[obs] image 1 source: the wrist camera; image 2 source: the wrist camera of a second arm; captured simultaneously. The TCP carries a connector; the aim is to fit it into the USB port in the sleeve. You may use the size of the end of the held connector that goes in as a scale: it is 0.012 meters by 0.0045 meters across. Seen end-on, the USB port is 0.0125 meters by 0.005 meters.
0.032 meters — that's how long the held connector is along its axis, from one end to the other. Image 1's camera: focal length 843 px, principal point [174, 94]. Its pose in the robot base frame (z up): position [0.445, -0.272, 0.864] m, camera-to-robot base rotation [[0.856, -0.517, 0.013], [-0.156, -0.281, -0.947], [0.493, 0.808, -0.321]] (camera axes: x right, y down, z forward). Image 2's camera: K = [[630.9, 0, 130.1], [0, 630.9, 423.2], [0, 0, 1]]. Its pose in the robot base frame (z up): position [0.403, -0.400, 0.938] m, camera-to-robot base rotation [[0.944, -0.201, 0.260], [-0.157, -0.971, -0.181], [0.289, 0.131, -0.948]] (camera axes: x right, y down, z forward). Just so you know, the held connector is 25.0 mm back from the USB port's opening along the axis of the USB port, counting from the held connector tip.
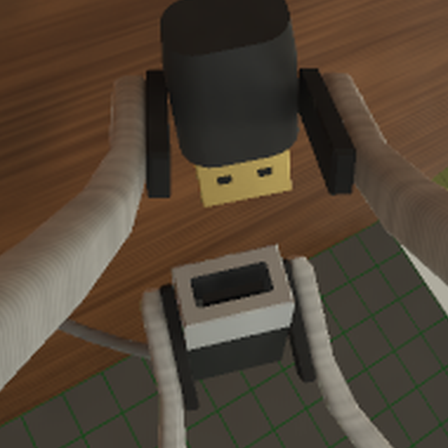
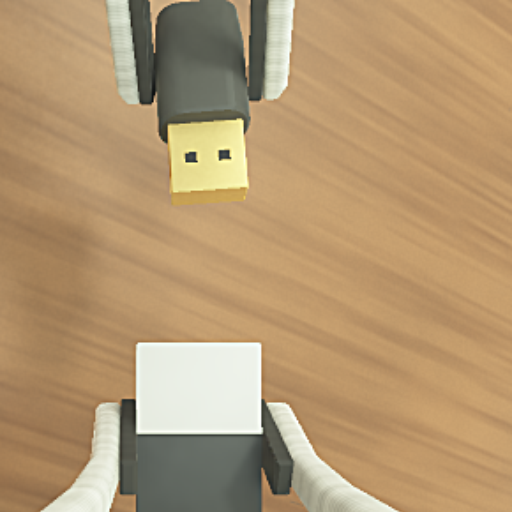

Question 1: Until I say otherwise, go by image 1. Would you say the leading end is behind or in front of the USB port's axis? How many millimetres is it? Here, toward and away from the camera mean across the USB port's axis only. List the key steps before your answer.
Image 1: leading end at [244, 185], USB port at [231, 284]
Image 2: leading end at [209, 196], USB port at [195, 347]
Let g be the gap along the axis, d the offset away from image 1's camera, and s the offset to the right in image 1
s ≈ 1.3 mm
In image 1 it looks 13.1 mm out along the axis: 0.31 g + 0.95 d - 0.01 s = 13.1
In image 2 it looks 23.9 mm out along the axis: 0.99 g - 0.15 d + 0.03 s = 23.9
Solving: g = 25.0 mm, d = 5.7 mm
Final answer: behind, 5.7 mm

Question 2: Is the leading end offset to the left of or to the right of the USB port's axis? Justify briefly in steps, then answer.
Leading end at [244, 185], USB port at [231, 284]
Gap along the axis ≈ 25.0 mm
Pushed straight in, it lands at [241, 250]
Its miss has a component of 8.1 px to the right
Scale that way ≈ 6.31 px/mm
Offset = 8.1 / 6.31 = 1.3 mm
Final answer: right

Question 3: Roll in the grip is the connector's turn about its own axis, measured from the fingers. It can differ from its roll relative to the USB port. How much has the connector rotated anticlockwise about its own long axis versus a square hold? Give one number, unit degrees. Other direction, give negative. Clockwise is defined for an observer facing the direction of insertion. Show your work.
Across its leading end, its midline runs from [200, 194] to [287, 177]
Square in the fingers, that would run from [199, 189] to [288, 181]
So it's rolled about 7° anticlockwise
Final answer: +7

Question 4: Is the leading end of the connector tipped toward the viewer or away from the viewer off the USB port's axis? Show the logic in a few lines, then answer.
If it were straight, the connector would be seen about 25° from end-on
It's seen about 33° from end-on
Its rear end leans 33 - 25 = 8° away from the viewer, so its leading end points toward the viewer
Final answer: toward

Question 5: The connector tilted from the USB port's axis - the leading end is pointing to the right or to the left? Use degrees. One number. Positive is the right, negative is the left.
+5

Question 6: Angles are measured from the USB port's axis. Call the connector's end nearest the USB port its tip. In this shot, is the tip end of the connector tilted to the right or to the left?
It's tilted to the right.
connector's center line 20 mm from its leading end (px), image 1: [233, 92]
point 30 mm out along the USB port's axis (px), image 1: [233, 209]
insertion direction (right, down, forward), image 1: [0.05, 0.51, 0.86]
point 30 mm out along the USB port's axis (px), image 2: [194, 151]
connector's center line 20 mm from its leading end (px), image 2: [201, 86]
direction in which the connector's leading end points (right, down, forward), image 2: [0.04, 0.98, -0.19]
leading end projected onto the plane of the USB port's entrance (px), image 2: [209, 352]
